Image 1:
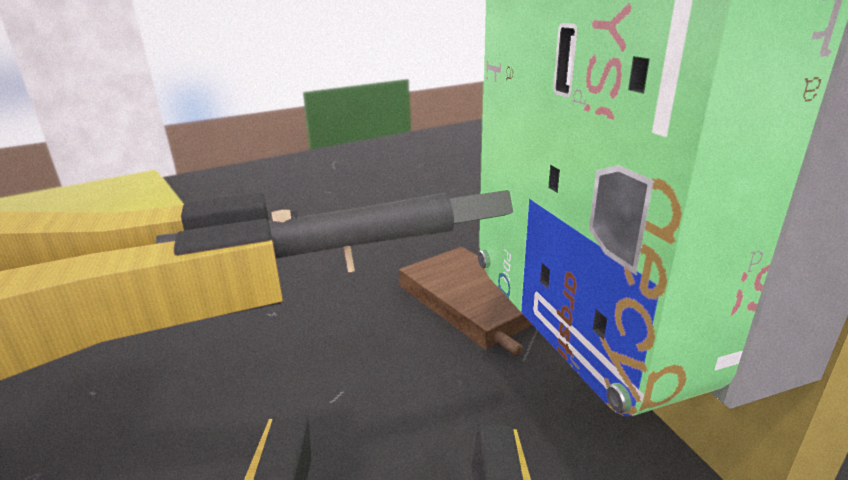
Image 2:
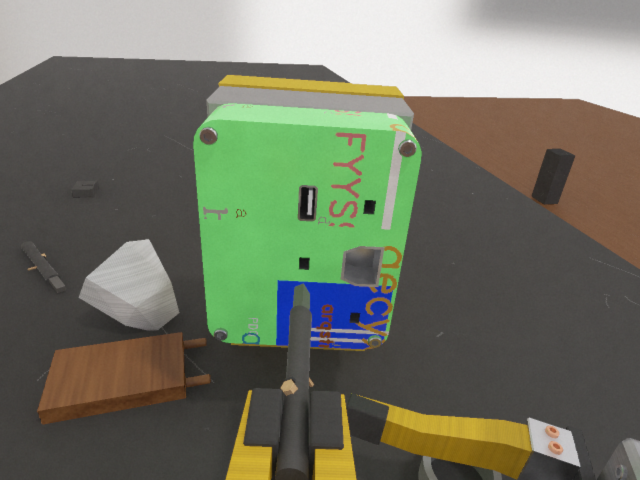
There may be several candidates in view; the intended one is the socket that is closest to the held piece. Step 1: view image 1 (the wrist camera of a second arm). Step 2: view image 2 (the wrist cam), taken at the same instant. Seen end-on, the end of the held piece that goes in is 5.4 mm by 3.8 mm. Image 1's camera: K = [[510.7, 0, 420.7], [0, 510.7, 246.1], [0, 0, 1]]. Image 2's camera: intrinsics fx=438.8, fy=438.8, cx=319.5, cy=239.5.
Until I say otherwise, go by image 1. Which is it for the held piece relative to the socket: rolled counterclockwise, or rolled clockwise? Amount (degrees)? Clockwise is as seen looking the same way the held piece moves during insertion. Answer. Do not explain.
counterclockwise, 29°
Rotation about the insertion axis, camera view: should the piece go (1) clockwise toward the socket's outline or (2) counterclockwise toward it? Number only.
1
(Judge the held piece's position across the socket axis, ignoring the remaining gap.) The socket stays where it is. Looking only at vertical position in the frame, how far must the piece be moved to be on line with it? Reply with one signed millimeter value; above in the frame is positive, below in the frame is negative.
+4 mm
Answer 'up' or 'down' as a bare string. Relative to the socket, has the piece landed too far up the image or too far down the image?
down
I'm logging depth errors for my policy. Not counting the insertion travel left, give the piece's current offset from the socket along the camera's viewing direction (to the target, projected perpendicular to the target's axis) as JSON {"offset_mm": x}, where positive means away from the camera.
{"offset_mm": 2}
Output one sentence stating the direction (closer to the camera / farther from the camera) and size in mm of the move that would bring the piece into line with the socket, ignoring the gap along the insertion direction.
Move it 2 mm closer to the camera.
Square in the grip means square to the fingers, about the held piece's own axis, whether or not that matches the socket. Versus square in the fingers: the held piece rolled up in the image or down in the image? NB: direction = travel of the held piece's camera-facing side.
up
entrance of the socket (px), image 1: (553, 178)
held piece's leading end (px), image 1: (508, 202)
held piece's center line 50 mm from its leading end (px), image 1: (285, 238)
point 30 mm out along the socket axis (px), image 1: (431, 197)
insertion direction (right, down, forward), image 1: [0.95, -0.17, 0.27]
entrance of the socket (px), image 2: (304, 263)
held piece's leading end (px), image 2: (302, 289)
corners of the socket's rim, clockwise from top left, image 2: (299, 257), (309, 257), (309, 269), (298, 269)
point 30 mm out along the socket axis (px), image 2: (301, 312)
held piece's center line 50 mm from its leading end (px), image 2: (296, 398)
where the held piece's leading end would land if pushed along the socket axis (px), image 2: (303, 272)
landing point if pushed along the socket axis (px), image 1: (551, 195)
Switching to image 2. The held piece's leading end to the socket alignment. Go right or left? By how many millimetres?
0 mm
